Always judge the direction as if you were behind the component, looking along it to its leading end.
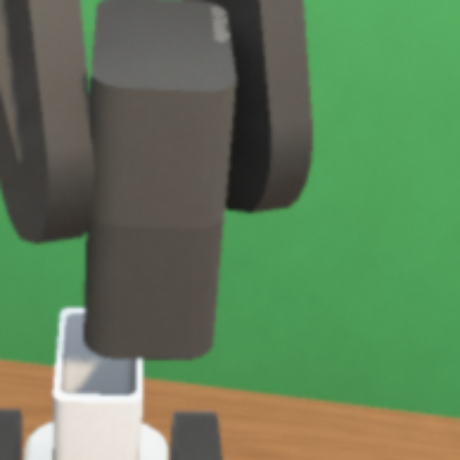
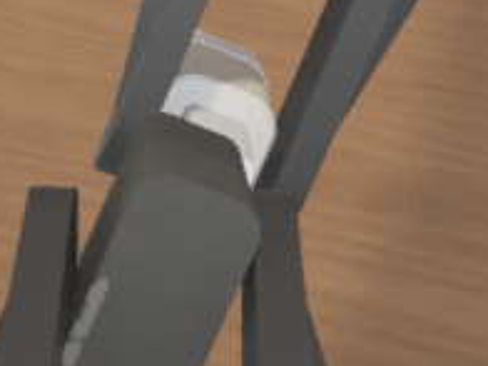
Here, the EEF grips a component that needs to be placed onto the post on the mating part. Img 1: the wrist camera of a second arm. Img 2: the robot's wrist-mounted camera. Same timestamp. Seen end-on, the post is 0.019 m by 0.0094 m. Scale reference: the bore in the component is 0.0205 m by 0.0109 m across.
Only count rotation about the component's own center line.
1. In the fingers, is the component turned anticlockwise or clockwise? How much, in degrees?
clockwise, 21.1°
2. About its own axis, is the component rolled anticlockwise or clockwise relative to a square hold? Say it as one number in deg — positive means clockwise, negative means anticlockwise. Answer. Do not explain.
21.1
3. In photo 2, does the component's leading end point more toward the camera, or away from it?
away
